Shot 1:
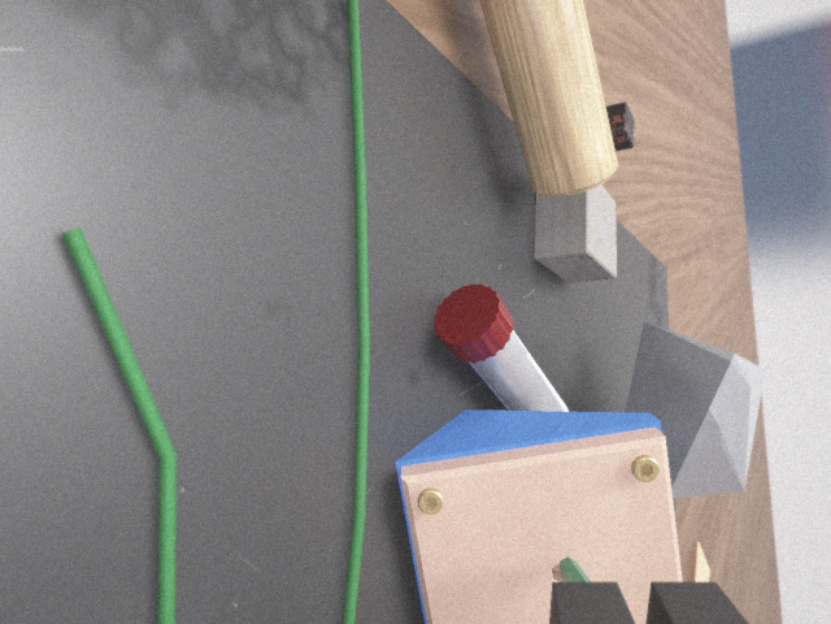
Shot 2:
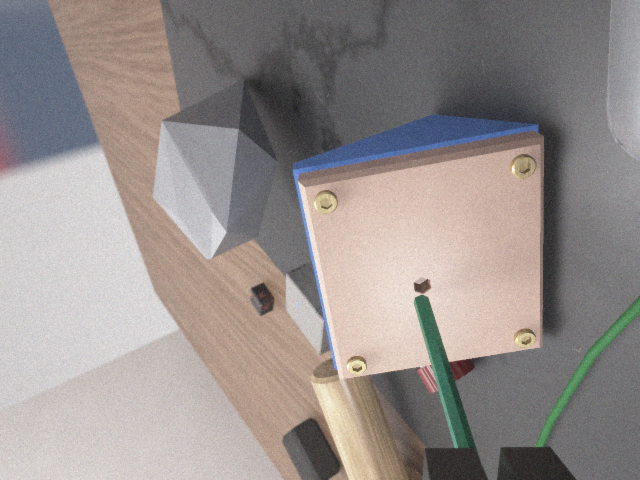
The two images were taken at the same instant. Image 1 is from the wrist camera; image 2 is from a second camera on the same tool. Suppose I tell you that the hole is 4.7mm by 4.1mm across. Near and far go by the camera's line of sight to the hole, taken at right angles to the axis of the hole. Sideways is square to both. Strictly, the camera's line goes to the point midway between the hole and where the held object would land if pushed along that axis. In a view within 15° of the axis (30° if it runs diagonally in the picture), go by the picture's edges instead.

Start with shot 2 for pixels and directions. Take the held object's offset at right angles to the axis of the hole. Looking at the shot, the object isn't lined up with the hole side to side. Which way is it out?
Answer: Left

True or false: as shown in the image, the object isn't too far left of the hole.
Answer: False

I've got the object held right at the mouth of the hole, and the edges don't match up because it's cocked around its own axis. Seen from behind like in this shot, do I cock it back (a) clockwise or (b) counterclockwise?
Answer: b

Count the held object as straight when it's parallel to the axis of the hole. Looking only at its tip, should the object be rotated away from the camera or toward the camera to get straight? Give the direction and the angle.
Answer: Away from the camera, 15.0°

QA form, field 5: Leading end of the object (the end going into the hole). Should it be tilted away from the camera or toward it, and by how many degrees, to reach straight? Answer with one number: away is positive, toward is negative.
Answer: 15.0°

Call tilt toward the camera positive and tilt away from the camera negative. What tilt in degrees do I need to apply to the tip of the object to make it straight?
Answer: -15.0°

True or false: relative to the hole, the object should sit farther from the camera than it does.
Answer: False

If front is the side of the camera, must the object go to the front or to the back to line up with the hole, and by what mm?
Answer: To the front, 2 mm.
